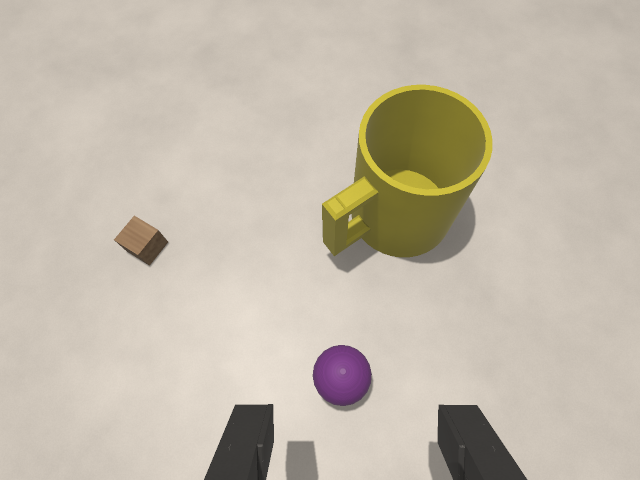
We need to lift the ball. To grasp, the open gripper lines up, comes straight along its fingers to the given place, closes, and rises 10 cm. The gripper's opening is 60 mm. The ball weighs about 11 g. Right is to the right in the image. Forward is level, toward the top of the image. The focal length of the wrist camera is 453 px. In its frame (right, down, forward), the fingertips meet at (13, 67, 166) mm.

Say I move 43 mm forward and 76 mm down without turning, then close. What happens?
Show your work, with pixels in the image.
Open fingertips: (291, 340) and (398, 341)
Their height above the table: 27 mm
Way in: clear.
The fingers overlap it by 10 mm from their tips.
They meet a corner or a slope.
That's too steep for friction to hold.
Answer: It slips out as the fingers close.

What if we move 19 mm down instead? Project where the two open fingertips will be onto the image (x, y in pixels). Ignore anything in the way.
(279, 423) and (427, 423)

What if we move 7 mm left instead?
(255, 422) and (419, 423)

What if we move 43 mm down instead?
(284, 424) and (416, 424)
